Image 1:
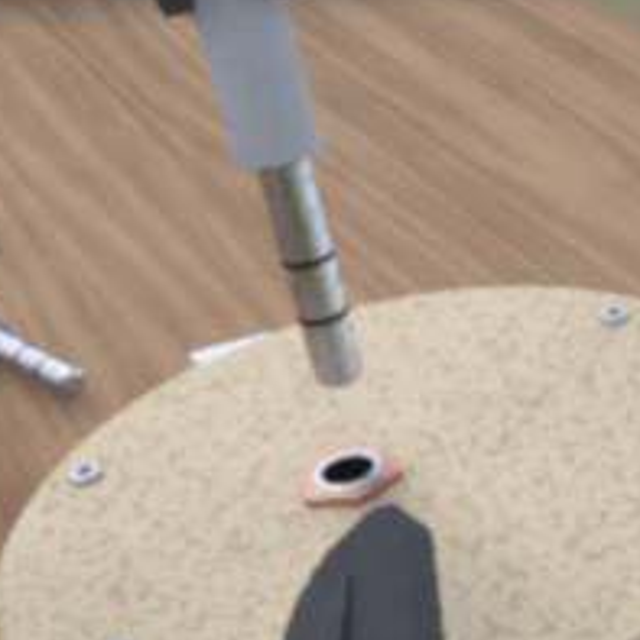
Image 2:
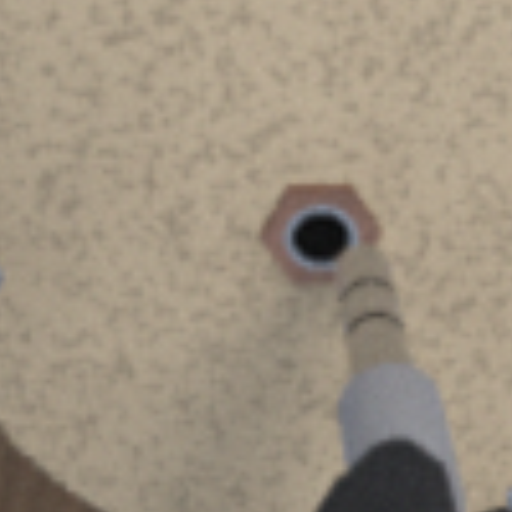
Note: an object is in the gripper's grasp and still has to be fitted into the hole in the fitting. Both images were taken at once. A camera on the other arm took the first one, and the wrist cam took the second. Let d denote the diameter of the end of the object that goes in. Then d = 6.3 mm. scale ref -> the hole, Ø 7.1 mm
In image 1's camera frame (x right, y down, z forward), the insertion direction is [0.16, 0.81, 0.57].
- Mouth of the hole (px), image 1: (347, 469)
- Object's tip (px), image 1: (341, 380)
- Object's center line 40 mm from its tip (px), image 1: (256, 68)
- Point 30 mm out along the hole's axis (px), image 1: (284, 258)
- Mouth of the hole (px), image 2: (321, 237)
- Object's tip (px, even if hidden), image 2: (361, 265)
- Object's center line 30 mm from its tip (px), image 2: (389, 408)
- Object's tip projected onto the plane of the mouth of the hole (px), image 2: (357, 220)
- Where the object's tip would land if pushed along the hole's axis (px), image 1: (361, 449)

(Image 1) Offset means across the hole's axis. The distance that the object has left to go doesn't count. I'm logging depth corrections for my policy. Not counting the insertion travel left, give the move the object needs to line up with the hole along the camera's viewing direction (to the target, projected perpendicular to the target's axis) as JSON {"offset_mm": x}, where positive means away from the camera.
{"offset_mm": -4.2}

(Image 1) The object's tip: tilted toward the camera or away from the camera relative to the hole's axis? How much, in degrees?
Toward, 4°

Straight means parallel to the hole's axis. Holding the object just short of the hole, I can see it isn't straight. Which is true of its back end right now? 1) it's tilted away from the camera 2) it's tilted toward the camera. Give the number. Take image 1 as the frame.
1

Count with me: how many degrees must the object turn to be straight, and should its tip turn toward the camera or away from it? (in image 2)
2 degrees, toward the camera.

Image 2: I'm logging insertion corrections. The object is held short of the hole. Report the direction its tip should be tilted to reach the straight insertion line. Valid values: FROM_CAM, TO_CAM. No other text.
TO_CAM

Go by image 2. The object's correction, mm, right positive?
-4.4 mm

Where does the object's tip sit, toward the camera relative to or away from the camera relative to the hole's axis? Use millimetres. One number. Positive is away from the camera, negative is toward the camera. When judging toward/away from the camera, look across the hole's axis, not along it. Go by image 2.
-2.0
